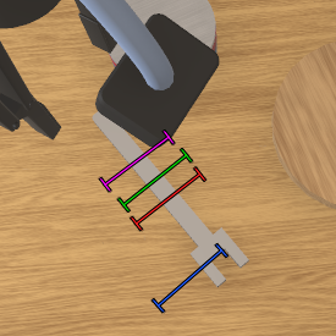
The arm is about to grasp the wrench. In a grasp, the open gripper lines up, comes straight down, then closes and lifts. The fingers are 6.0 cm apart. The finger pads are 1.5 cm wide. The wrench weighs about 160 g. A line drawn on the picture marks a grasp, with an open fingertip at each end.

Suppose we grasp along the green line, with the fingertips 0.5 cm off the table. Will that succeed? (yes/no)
yes
